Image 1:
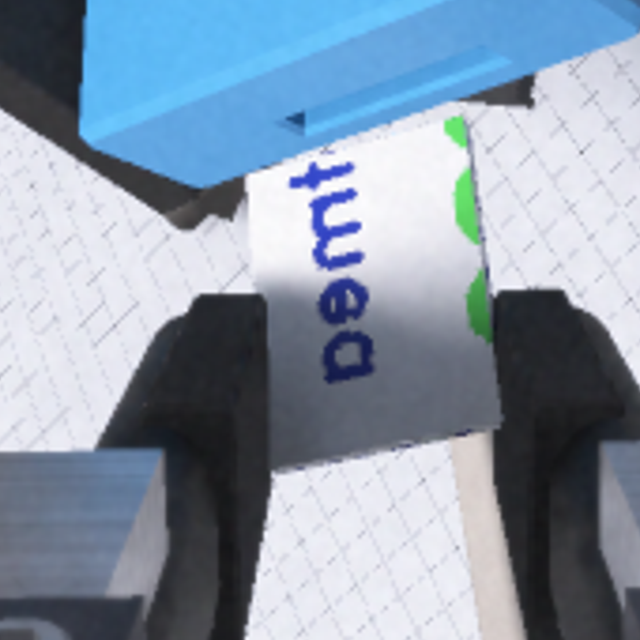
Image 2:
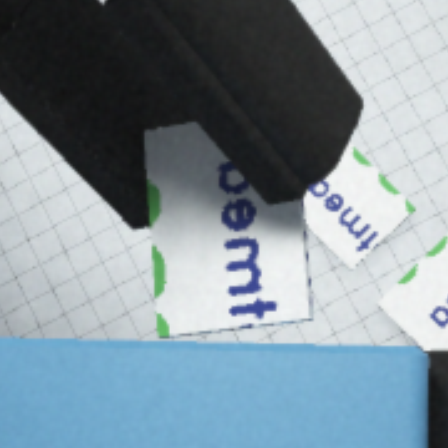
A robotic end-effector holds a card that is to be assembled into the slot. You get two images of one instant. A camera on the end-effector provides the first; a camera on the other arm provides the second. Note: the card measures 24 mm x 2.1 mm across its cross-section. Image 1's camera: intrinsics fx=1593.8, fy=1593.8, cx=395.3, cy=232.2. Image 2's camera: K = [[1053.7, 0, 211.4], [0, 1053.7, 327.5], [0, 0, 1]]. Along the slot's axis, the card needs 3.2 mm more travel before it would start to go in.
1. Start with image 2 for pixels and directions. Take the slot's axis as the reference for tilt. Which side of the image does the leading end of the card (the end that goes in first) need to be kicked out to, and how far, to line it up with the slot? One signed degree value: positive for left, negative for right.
6°

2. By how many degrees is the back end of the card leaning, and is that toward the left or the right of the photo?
6°, toward the left.

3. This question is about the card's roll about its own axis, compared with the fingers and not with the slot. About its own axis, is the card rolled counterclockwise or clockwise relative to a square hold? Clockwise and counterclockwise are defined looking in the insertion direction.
counterclockwise

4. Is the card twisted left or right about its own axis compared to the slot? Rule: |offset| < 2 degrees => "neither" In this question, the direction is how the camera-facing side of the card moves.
left

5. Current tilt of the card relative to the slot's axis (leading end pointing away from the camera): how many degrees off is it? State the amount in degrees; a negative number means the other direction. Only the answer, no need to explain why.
-1

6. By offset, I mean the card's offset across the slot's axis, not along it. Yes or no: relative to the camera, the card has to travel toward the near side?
Yes

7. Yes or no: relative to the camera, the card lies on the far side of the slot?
Yes

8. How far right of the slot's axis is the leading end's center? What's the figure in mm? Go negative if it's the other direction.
7
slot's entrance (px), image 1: x=388, y=93
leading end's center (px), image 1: x=356, y=148
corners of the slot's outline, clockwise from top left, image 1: x=280, y=123, x=481, y=49, x=503, y=62, x=304, y=133
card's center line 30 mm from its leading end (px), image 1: x=383, y=429
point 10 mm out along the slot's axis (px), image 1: x=389, y=187
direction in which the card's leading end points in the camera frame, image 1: [-0.10, -0.91, 0.41]
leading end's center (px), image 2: x=234, y=329
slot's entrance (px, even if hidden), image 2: x=187, y=348
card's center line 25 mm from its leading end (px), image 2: x=221, y=163
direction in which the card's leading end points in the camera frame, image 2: [0.07, 0.99, -0.11]
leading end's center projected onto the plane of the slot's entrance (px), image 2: x=233, y=351
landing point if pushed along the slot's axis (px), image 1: x=355, y=119

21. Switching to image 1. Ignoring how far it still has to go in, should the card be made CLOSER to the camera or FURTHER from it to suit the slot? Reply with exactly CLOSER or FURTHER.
CLOSER

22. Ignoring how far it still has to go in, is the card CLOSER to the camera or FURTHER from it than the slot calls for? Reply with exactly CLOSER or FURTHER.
FURTHER
